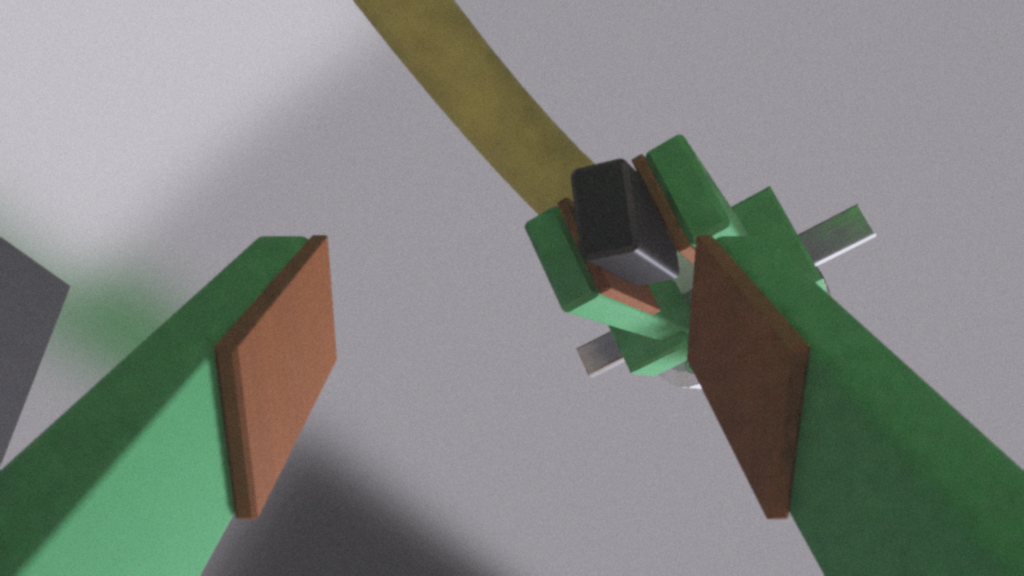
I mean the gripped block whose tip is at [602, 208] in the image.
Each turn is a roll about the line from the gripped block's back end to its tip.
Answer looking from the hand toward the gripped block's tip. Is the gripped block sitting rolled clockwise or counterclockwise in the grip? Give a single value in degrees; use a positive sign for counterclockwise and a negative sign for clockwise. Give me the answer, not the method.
18

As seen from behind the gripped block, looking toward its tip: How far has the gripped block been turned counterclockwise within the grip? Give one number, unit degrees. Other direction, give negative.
18

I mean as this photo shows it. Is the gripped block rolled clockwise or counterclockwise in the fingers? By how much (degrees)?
Clockwise, 18°

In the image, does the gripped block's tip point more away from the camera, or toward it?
Toward

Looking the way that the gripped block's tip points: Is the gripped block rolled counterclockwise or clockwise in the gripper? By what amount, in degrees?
Counterclockwise, 18°
